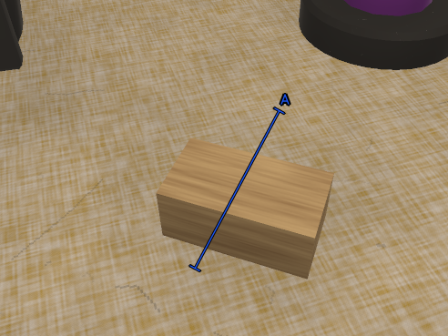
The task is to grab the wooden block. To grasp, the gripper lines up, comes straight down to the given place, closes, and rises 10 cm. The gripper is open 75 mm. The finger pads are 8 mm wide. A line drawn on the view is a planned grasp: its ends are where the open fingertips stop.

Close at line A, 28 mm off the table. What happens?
The fingers miss it, and close on air.
